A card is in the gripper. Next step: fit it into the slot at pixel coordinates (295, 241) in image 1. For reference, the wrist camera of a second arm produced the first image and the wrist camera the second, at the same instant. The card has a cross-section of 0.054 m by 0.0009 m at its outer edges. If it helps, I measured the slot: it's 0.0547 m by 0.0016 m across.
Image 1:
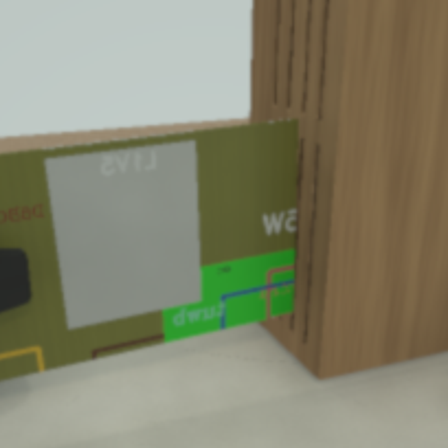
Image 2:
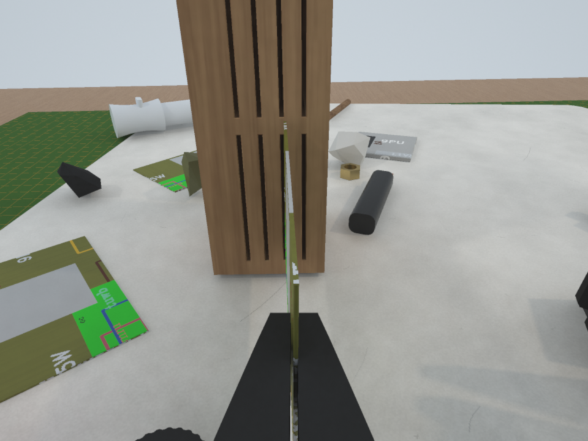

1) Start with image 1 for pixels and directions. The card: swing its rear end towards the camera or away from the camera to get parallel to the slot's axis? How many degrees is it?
1° away
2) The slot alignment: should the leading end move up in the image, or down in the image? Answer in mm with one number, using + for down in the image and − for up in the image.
+5.1
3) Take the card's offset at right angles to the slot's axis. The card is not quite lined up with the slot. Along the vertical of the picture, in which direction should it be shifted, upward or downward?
Downward
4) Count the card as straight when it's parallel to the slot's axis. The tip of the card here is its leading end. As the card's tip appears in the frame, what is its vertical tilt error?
Tip tilted up
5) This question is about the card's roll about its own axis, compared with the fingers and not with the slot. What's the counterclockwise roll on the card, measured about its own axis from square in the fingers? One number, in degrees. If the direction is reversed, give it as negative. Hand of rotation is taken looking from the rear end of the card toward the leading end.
0
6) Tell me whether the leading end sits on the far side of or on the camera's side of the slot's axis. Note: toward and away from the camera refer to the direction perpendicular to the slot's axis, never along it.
camera's side
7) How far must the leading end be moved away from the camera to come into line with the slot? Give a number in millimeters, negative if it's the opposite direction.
+2.9
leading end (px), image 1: (295, 222)
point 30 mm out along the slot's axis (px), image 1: (192, 256)
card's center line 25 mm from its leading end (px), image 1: (208, 237)
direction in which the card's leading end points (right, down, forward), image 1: [0.92, -0.20, 0.34]
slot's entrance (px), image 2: (283, 202)
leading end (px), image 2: (285, 190)
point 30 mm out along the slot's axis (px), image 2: (283, 244)
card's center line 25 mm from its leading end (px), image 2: (287, 225)
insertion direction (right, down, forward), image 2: [-0.02, -0.49, 0.87]
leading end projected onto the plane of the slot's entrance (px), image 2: (285, 189)
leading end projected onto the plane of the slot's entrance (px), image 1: (298, 221)
